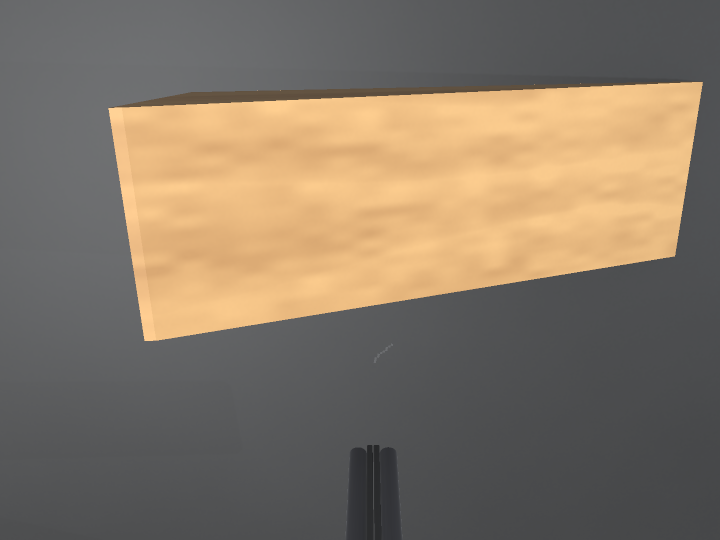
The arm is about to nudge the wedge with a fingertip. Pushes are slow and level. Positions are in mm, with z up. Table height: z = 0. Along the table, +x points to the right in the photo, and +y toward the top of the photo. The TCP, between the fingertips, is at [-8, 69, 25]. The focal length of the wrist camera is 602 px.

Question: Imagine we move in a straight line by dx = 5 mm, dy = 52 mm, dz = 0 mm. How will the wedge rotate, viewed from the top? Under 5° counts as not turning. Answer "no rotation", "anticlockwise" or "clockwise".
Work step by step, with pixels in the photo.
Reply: The push goes from [373, 483] to [401, 262].
In the photo, it goes mostly up.
The center of mass is at [369, 190]. Projected to the push's height, it's at [369, 201].
The push's line passes right of the center of mass.
Pushing up, right of the center of mass, turns it counterclockwise.
Answer: anticlockwise
